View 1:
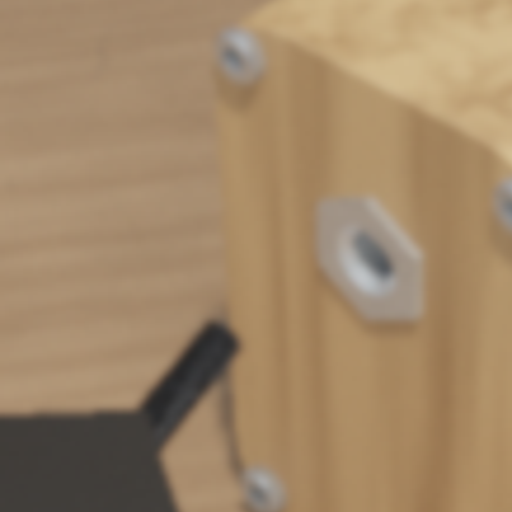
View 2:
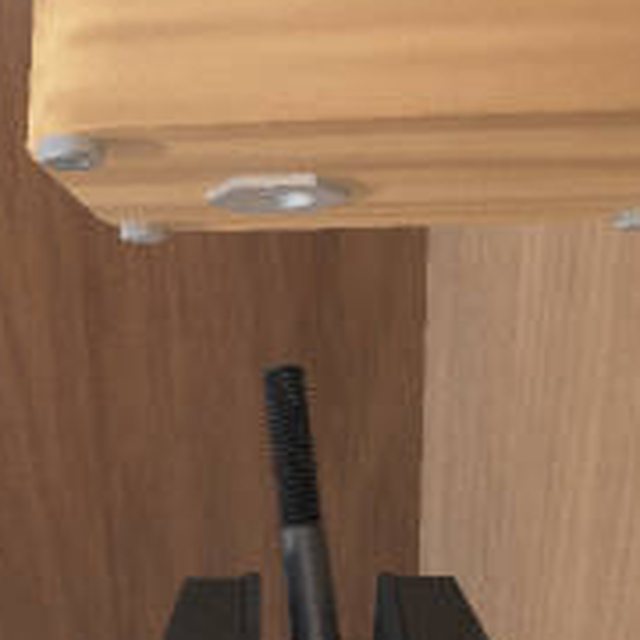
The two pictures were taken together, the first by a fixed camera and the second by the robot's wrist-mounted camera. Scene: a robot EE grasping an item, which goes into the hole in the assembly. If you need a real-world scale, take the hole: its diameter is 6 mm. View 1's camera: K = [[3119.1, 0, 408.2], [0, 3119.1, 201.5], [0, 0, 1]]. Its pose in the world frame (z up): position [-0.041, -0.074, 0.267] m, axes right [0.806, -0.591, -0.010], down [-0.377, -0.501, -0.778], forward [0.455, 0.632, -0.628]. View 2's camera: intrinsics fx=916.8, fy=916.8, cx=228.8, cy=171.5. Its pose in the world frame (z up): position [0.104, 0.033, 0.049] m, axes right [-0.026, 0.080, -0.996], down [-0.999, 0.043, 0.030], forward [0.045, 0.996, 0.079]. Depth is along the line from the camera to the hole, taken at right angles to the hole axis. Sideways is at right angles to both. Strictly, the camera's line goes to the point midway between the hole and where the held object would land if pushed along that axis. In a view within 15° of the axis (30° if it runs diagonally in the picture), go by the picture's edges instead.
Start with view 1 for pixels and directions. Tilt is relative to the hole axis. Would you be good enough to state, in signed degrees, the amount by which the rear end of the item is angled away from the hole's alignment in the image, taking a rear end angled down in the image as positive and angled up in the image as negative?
+13.0°

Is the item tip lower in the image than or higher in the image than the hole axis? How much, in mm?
higher, 2.4 mm

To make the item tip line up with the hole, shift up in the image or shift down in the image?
down

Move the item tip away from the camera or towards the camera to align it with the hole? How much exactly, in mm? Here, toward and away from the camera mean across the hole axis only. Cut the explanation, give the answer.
towards, 2.0 mm

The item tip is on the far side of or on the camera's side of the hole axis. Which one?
far side

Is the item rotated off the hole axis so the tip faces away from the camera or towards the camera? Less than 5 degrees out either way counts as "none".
none

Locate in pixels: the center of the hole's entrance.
(366, 261)

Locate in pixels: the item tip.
(223, 336)

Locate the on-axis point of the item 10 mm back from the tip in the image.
(171, 400)

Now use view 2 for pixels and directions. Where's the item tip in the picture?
(282, 370)

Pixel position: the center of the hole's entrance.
(277, 200)

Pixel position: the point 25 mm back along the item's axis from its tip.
(313, 617)

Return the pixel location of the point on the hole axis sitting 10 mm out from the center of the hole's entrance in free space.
(279, 288)

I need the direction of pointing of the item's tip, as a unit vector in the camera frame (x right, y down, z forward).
[-0.10, -0.89, 0.45]

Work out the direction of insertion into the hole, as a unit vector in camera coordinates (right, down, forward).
[-0.01, -0.97, 0.25]

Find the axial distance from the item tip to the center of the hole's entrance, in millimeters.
18.8 mm

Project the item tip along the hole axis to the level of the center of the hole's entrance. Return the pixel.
(279, 206)

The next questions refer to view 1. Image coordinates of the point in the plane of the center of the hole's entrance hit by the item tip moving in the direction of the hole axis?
(344, 250)

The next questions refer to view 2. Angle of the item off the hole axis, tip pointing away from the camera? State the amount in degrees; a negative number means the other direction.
+12.1

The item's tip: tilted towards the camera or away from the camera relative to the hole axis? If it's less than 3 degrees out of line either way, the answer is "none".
away

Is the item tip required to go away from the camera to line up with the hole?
no

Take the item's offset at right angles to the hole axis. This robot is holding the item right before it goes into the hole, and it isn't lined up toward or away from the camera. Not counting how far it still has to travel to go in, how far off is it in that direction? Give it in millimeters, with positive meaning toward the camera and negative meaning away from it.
-3.1 mm
